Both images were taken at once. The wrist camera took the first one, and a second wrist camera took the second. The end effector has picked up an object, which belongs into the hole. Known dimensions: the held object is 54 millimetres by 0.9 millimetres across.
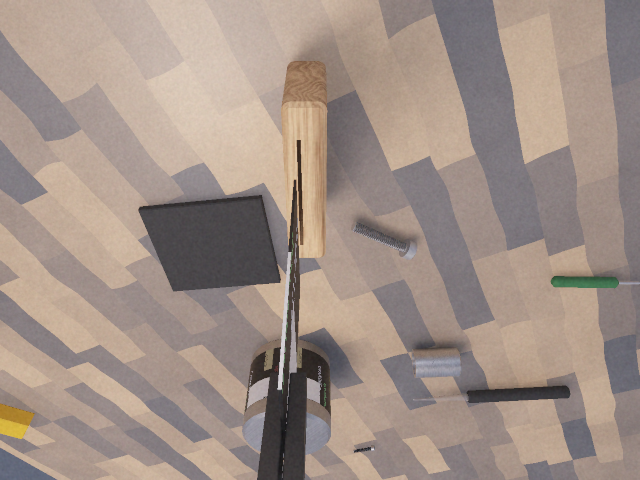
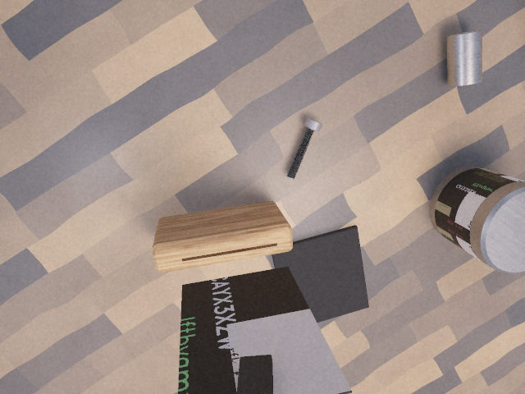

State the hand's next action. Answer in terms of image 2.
It's lined up and straight, so guide it straight in.
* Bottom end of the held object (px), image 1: (297, 237)
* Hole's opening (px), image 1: (300, 196)
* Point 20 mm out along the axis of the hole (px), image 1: (298, 224)
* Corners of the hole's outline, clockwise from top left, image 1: (296, 141), (300, 141), (303, 243), (300, 243)
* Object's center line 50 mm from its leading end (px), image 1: (291, 339)
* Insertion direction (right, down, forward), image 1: [0.00, -0.63, 0.77]
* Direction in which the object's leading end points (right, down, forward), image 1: [0.00, -0.63, 0.77]
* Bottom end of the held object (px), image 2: (236, 276)
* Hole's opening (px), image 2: (230, 252)
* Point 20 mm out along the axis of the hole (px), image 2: (233, 268)
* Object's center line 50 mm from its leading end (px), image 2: (250, 337)
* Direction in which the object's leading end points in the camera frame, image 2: [-0.17, -0.29, 0.94]
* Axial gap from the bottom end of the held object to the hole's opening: 28.2 mm
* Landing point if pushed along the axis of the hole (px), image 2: (230, 252)
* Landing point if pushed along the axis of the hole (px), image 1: (299, 197)
